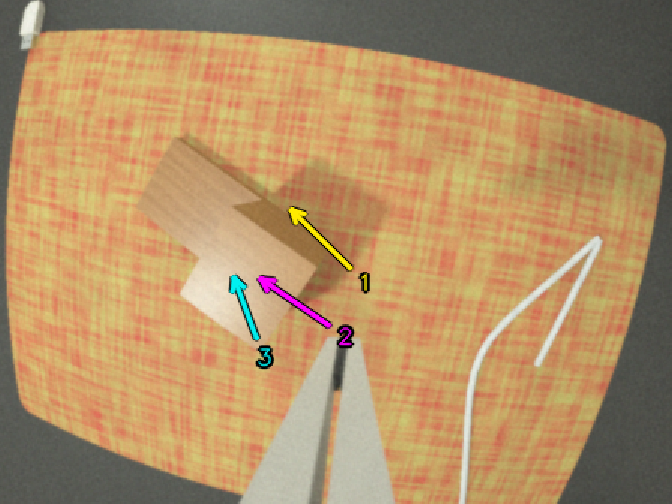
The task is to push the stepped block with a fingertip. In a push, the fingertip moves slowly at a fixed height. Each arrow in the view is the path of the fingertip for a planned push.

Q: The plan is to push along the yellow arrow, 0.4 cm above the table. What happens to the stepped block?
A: It slides, and turns counterclockwise by about 30° (seen from above).
